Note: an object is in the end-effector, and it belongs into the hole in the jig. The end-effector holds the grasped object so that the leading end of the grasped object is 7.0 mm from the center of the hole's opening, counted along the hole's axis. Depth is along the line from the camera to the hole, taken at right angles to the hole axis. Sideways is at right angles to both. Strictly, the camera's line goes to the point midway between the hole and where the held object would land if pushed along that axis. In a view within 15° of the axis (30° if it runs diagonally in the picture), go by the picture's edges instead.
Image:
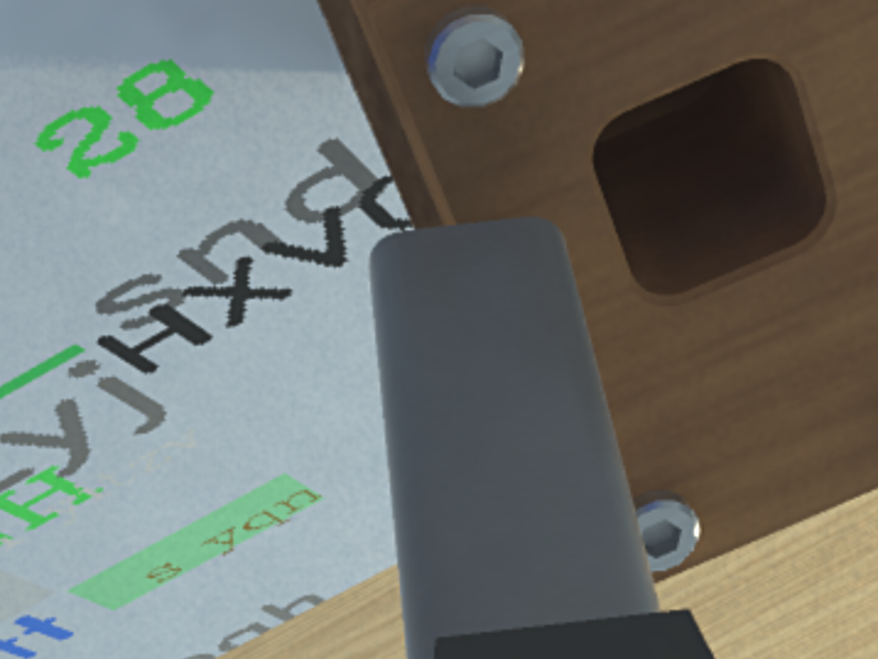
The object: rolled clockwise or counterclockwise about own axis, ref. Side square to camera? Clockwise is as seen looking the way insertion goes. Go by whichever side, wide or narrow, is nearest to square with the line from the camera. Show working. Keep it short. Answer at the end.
Across its tip, its midline runs from (381, 320) to (562, 300)
Square to the camera, that would run from (382, 326) to (562, 294)
So it's rolled about 4° clockwise
Final answer: clockwise
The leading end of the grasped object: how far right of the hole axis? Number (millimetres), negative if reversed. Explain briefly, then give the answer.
Tip at (472, 310), hole at (713, 183)
Gap along the axis ≈ 7.0 mm
Pushed straight in, it lands at (452, 267)
Its miss has a component of 268.1 px left
Scale that way ≈ 13.69 px/mm
Offset = 268.1 / 13.69 = 19.6 mm
Final answer: -19.6
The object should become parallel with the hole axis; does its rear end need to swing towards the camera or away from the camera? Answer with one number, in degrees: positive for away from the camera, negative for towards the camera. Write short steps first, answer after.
Tip at (472, 310)
30 mm back along its center line: (511, 536)
If it were straight, that would be at (574, 532)
The difference has a component of 26.5 px towards the camera
At about 13.56 px/mm, that's 26.5 / 13.56 = 2.0 mm
Its rear end leans asin(2.0 / 30) = 4° that way, so its tip points away from the camera
Final answer: 4
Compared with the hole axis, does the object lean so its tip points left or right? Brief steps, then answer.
Tip at (472, 310)
30 mm back along its center line: (511, 536)
If it were straight, that would be at (574, 532)
The difference has a component of 54.6 px left
At about 16.46 px/mm, that's 54.6 / 16.46 = 3.3 mm
Its rear end leans asin(3.3 / 30) = 6° that way, so its tip points right
Final answer: right
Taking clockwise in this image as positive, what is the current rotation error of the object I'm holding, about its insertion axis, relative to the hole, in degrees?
+15°
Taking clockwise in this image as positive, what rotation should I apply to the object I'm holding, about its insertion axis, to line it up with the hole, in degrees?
-15°
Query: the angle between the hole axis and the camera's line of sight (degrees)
30°
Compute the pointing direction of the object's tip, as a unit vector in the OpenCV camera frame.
[-0.08, -0.57, 0.82]
